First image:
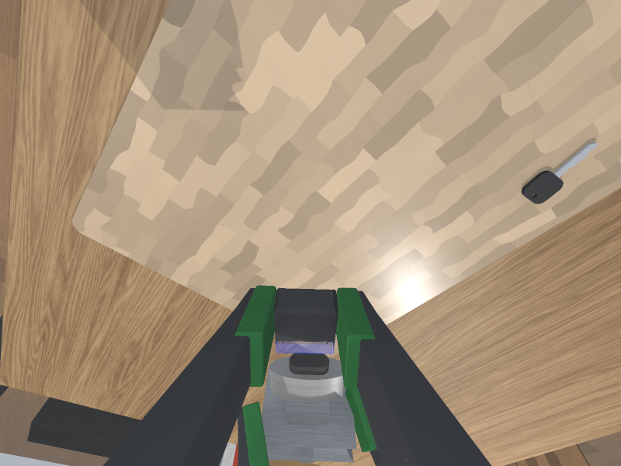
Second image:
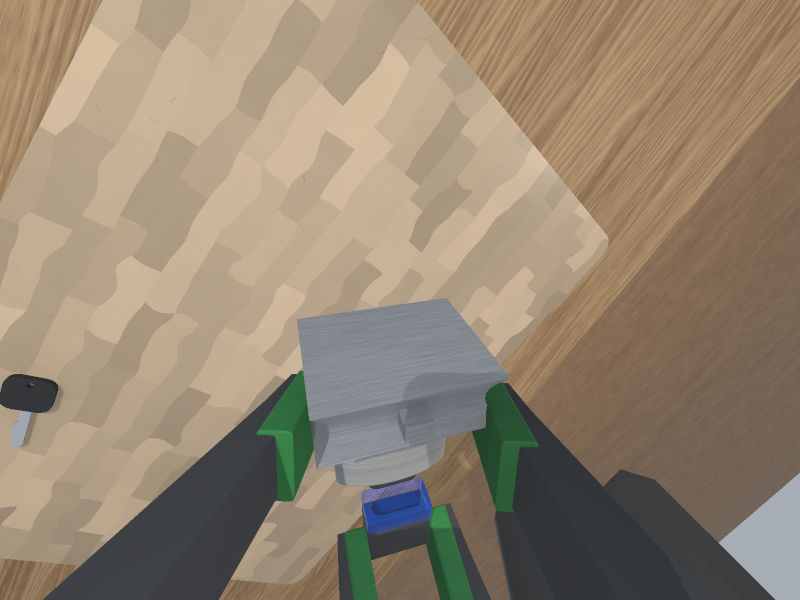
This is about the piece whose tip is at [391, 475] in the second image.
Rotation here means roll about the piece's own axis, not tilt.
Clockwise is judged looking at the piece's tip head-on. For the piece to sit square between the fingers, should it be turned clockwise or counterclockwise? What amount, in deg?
Counterclockwise, 19 degrees
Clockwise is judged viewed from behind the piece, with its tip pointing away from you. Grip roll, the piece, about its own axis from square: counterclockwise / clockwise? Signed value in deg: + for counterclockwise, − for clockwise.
19
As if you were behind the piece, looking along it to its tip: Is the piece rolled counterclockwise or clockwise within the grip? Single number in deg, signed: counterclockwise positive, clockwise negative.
19
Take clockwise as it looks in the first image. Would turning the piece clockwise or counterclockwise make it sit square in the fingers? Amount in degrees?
Counterclockwise, 19 degrees
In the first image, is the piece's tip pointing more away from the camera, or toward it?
Toward
